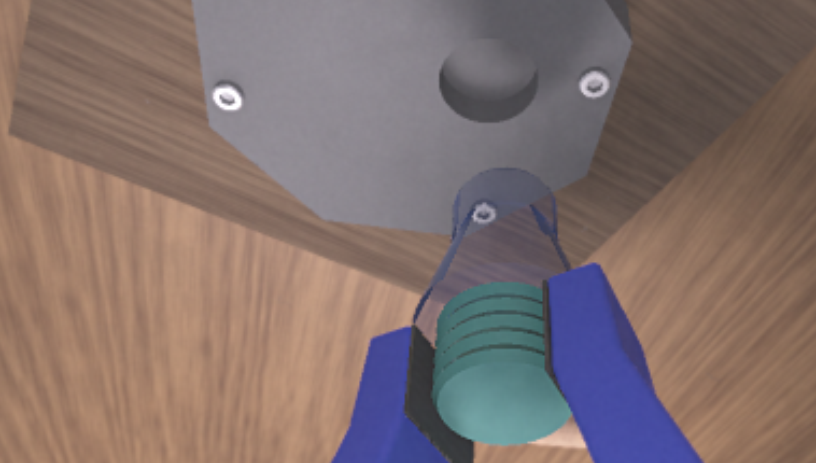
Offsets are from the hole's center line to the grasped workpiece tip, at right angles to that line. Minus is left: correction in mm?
-3 mm
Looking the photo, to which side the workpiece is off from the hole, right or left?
Right
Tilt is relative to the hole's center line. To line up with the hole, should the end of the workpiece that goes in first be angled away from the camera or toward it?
toward
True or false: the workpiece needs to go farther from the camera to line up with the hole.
False
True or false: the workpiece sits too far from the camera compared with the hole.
True
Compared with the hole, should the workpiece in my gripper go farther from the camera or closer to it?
It should go closer to the camera.
